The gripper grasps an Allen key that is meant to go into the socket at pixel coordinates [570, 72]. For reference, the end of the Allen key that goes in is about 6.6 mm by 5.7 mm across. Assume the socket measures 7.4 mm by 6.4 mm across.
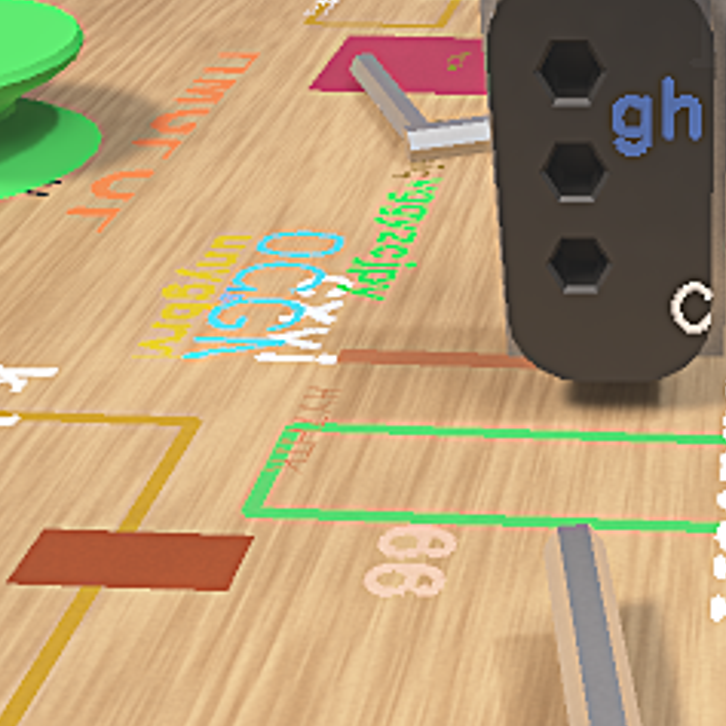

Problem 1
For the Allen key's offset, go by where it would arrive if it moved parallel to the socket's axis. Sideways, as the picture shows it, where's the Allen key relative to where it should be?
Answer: Too far right
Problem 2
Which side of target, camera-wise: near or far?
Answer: Far.
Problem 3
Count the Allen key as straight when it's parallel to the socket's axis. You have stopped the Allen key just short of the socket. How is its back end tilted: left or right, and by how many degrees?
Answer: Right, 9°
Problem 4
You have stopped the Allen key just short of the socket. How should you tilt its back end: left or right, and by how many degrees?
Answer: Left, 9°
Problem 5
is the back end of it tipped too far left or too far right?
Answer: right
